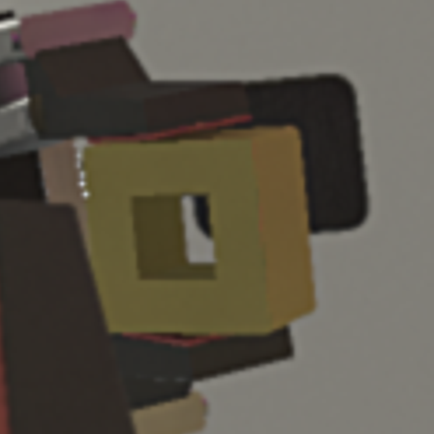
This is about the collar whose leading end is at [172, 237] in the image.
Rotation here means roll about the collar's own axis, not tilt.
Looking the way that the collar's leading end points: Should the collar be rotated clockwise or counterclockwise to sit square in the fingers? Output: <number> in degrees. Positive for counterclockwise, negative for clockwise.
-5
